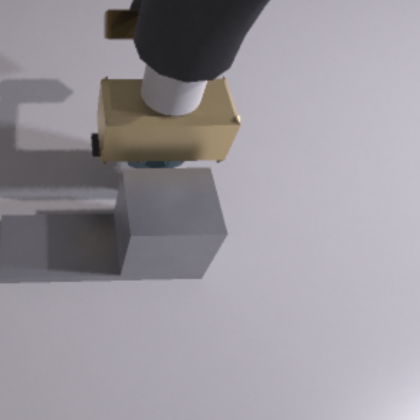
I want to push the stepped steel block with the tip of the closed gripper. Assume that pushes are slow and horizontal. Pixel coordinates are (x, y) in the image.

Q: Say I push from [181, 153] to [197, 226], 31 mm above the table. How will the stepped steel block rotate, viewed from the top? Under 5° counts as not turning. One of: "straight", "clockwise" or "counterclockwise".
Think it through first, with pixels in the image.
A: In the image, it goes mostly down.
The center of mass is at [146, 229].
The push's line passes right of the center of mass.
Pushing down, right of the center of mass, turns it clockwise.
Answer: clockwise
